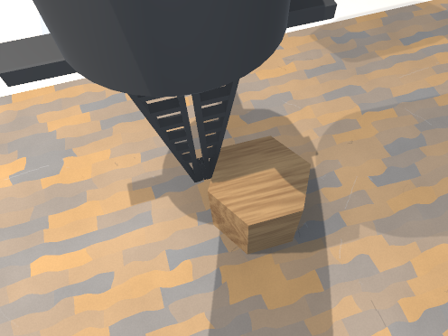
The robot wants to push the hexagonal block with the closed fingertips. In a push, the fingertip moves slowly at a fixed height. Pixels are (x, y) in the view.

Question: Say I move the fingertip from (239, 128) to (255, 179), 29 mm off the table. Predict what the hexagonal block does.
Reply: It slides along with almost no turn.
